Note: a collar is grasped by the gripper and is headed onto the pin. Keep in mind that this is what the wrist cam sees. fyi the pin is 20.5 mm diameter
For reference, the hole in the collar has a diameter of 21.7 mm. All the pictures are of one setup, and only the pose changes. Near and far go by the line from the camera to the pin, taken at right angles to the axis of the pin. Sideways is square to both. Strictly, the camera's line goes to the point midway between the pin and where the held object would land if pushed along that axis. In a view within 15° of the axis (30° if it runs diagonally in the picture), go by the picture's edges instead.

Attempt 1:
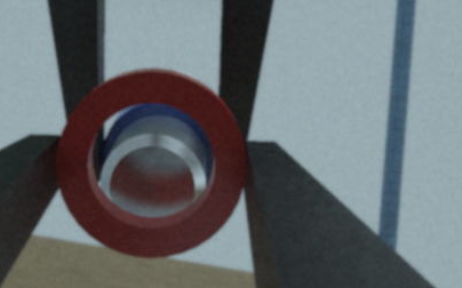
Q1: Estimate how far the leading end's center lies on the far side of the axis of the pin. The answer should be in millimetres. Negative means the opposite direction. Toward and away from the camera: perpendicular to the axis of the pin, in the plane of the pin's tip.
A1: -8.2

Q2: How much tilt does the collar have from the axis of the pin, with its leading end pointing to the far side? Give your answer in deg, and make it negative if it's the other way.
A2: +4
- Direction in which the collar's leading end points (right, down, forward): [-0.02, -0.14, 0.99]

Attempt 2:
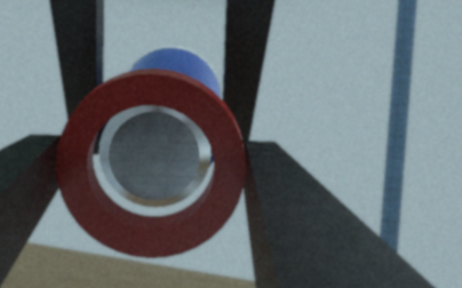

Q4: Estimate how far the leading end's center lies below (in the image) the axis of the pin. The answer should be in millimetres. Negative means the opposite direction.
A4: 0.0

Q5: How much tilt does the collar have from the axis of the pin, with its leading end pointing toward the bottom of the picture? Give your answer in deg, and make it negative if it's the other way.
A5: 0
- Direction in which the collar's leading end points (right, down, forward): [0.01, -0.19, 0.98]

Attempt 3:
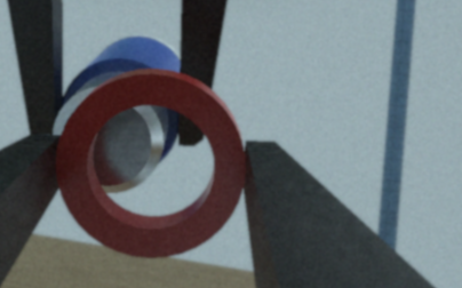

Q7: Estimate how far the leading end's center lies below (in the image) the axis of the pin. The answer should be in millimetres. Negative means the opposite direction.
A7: +2.1

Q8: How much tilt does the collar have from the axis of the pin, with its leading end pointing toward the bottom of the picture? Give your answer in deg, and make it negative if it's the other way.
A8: +1
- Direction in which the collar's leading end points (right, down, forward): [0.01, -0.19, 0.98]

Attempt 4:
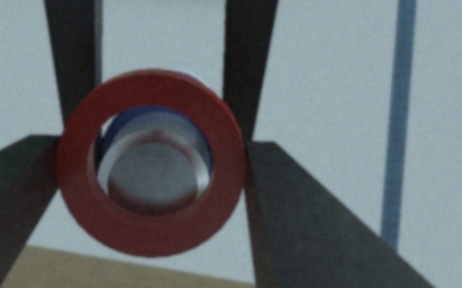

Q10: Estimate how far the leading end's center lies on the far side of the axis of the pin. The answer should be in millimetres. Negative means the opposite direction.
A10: -5.5

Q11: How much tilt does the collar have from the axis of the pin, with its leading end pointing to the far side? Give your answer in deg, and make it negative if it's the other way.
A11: 0
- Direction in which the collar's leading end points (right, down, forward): [0.01, -0.19, 0.98]

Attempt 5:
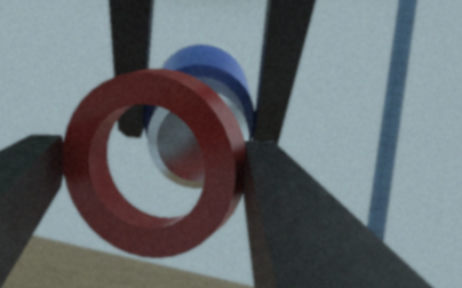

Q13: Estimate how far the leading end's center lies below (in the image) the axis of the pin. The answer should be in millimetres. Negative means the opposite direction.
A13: -0.6

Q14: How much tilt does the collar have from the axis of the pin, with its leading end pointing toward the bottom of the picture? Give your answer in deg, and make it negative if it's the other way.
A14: +2
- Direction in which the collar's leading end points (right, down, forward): [0.35, -0.15, 0.92]

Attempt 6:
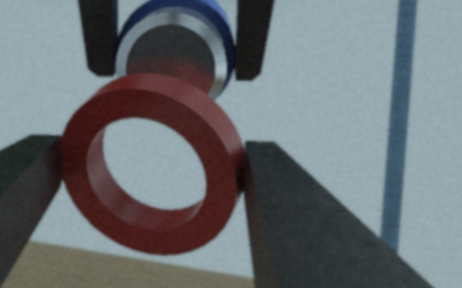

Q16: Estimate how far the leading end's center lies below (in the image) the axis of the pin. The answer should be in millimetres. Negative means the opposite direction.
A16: +15.0

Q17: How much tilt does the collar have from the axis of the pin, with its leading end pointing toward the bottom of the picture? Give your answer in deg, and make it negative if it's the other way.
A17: -14
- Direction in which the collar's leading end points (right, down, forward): [0.29, -0.41, 0.86]

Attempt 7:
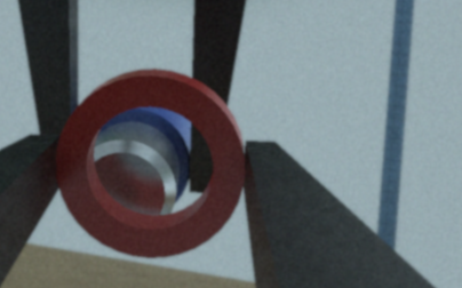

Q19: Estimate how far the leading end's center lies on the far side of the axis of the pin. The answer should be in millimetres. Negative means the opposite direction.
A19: -11.0

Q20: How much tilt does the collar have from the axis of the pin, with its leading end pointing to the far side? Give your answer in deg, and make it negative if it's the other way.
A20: -2
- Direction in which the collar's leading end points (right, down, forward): [0.04, -0.22, 0.97]

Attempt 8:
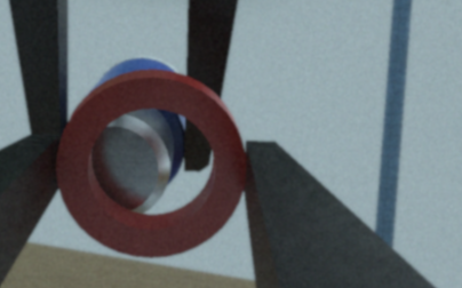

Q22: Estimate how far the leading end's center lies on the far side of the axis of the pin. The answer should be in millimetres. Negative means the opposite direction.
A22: -5.2

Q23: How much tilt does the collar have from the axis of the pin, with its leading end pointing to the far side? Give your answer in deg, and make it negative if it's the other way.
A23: -2
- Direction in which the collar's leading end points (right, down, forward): [-0.05, -0.25, 0.97]
